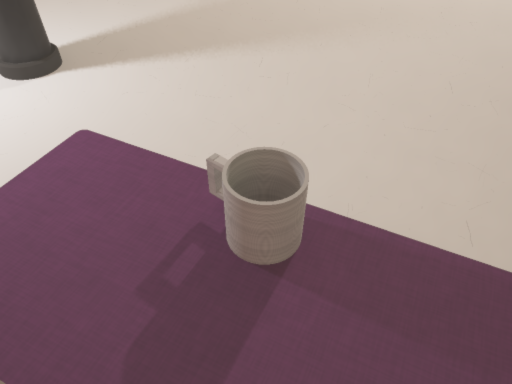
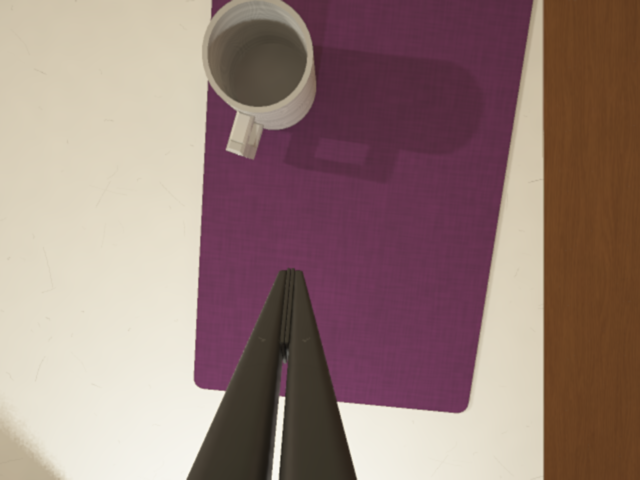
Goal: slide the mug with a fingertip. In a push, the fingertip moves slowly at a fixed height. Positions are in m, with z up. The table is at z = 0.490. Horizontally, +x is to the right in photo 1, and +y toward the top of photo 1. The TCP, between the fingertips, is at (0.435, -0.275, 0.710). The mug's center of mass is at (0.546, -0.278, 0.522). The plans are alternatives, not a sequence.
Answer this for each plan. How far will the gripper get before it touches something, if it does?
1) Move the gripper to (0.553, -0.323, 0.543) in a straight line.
About 0.178 m
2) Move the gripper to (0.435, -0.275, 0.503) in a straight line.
All the way
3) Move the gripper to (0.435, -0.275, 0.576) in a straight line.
All the way
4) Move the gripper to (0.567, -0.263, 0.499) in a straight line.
About 0.166 m
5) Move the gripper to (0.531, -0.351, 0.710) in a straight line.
All the way
